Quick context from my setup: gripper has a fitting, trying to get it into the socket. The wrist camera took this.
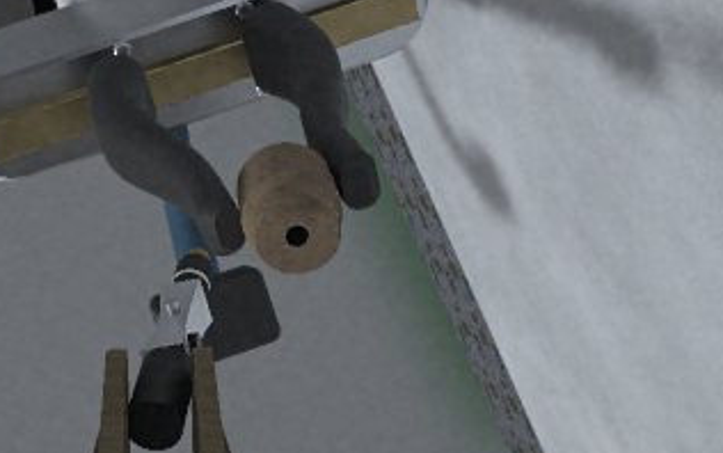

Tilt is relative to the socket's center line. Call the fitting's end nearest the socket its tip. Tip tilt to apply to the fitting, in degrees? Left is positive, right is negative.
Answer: +9°
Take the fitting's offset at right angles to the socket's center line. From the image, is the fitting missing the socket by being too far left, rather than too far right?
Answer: Yes
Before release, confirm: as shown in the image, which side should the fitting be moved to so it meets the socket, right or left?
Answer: Right
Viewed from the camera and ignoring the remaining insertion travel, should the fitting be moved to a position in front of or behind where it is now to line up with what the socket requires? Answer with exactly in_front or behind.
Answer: behind
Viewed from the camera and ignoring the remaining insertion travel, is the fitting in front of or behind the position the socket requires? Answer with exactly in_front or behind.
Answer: in_front
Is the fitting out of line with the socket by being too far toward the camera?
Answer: Yes
